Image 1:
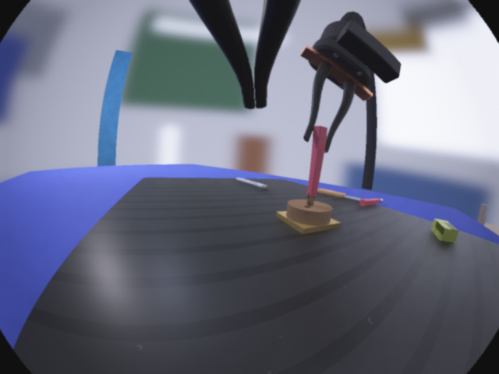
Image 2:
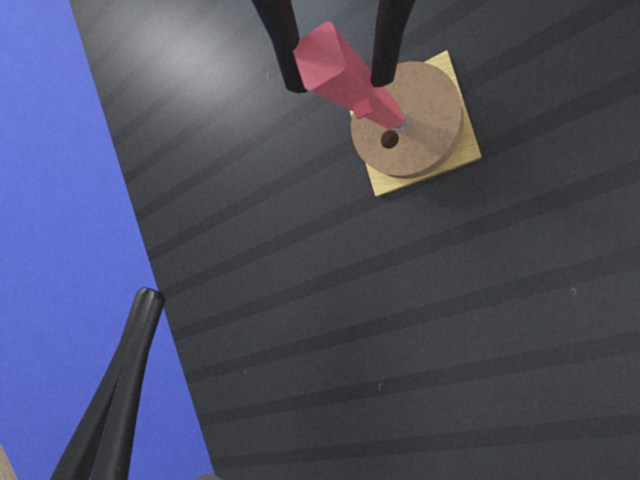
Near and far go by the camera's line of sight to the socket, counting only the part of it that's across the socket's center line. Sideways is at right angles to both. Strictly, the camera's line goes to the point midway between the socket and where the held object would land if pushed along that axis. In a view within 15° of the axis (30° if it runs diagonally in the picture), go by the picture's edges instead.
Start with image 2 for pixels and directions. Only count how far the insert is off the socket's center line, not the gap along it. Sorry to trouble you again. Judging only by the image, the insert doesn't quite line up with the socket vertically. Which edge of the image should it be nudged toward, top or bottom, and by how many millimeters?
Bottom, 6.4 mm
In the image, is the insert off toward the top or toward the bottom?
Top
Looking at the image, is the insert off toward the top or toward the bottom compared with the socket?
It's off toward the top of the image.
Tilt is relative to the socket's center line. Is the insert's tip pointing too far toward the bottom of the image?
No
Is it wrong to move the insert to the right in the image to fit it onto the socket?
Yes
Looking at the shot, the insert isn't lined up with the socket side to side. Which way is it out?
Right
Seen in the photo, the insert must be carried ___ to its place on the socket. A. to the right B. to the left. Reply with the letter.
B
